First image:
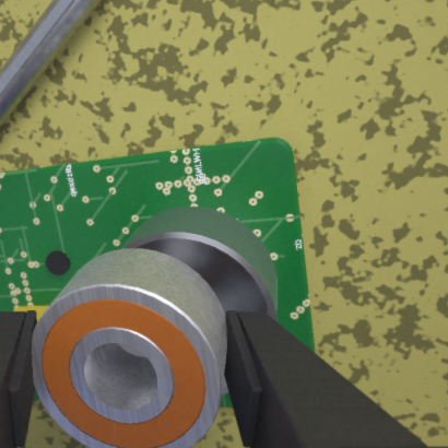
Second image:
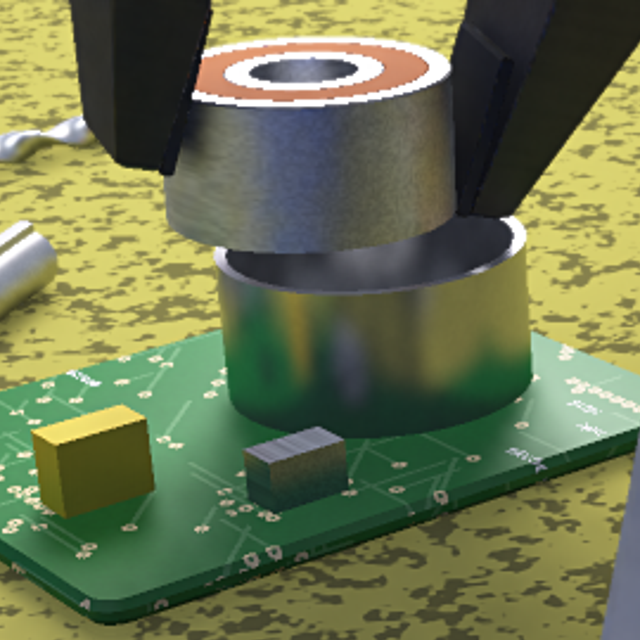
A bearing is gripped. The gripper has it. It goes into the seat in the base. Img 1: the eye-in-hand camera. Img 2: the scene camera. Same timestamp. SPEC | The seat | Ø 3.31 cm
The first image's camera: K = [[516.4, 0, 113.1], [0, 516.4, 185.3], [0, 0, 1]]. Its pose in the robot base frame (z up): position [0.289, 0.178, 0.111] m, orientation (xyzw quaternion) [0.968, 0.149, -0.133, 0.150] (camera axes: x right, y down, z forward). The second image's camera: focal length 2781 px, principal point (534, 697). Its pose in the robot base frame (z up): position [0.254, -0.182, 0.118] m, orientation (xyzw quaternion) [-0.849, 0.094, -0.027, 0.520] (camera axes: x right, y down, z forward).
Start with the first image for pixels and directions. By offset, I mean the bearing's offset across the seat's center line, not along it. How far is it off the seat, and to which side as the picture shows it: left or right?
6.3 mm to the left
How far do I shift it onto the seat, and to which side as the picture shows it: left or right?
6.3 mm to the right
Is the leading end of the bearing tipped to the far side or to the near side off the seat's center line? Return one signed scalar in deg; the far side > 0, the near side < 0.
1
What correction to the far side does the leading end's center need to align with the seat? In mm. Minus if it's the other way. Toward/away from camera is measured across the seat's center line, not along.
-2.8
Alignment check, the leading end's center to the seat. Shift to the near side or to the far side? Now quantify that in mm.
near side, 2.8 mm
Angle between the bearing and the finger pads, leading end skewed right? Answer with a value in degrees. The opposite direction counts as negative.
15
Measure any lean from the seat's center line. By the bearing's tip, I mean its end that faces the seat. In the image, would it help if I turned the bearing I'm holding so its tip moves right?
Yes
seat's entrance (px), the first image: (181, 317)
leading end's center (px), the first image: (141, 328)
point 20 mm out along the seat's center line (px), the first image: (159, 378)
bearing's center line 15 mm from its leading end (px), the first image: (121, 374)
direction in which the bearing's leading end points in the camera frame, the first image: [0.27, -0.25, 0.93]
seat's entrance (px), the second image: (369, 243)
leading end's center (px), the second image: (312, 210)
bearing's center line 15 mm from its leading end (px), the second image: (304, 77)
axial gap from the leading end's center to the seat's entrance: 5.3 mm
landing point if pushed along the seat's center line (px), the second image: (316, 255)
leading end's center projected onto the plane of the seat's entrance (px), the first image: (147, 314)
